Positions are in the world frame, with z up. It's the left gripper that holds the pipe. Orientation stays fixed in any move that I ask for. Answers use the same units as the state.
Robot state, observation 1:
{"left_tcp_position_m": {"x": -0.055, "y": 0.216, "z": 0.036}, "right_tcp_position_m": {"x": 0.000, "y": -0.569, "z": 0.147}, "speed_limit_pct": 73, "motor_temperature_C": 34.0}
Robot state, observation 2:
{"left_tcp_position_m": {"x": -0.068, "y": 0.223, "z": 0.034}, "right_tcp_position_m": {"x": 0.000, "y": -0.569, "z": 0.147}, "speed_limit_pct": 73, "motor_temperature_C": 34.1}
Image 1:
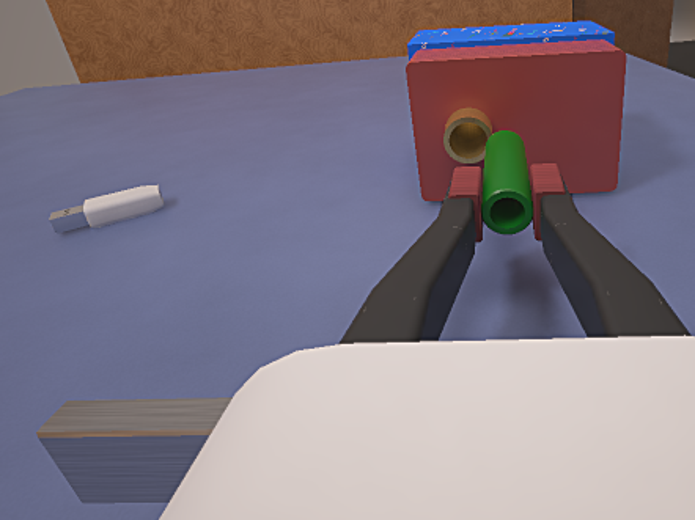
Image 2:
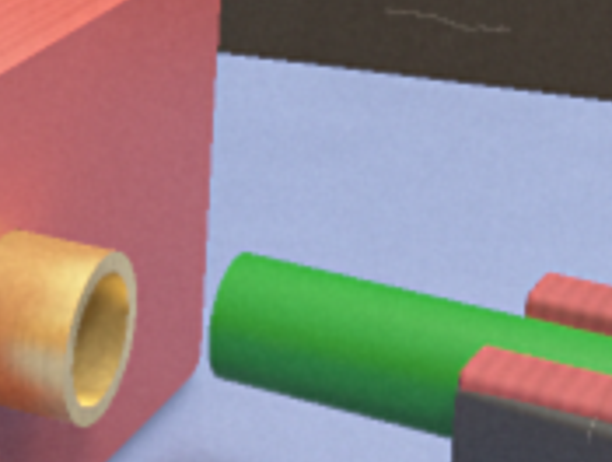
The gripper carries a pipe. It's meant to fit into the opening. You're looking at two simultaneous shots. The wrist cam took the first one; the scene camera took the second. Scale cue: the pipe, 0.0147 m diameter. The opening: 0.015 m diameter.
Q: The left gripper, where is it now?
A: {"x": -0.068, "y": 0.223, "z": 0.034}
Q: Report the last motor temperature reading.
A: 34.1 C
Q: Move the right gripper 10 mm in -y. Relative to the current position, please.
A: {"x": 0.000, "y": -0.010, "z": 0.000}
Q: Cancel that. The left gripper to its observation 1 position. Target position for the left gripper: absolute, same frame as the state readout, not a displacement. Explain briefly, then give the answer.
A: Now at {"x": -0.068, "y": 0.223, "z": 0.034}
Move by {"x": 0.013, "y": -0.007, "z": 0.002}
x: -0.068 + 0.013 = -0.055
y: 0.223 - 0.007 = 0.216
z: 0.034 + 0.002 = 0.036
So: {"x": -0.055, "y": 0.216, "z": 0.036}
